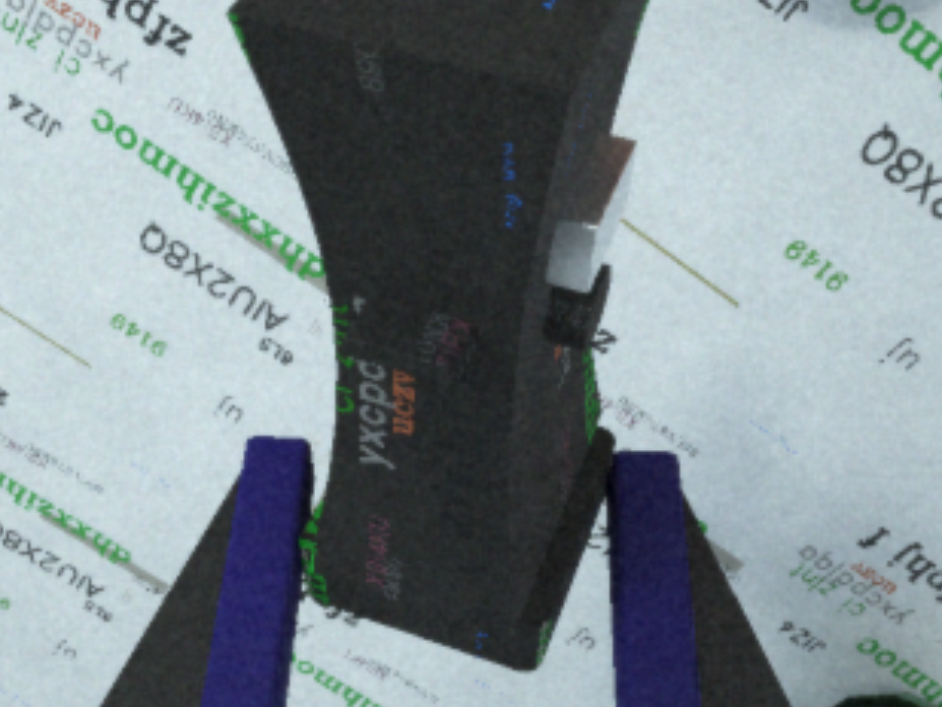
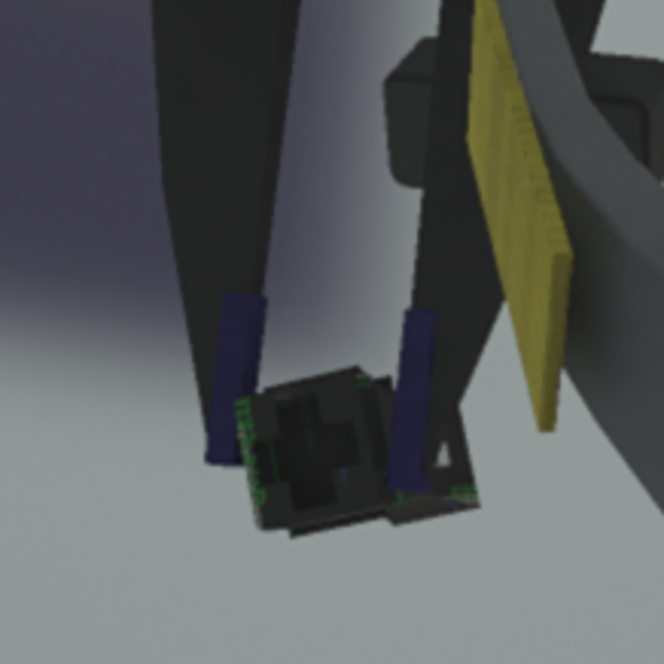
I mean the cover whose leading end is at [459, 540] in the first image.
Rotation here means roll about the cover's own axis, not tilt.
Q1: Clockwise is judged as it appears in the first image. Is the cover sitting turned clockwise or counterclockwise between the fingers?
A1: clockwise
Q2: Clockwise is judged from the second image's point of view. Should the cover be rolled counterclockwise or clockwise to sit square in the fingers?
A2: clockwise
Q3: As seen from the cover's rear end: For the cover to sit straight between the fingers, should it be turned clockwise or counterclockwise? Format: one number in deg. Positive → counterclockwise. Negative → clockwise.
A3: 19
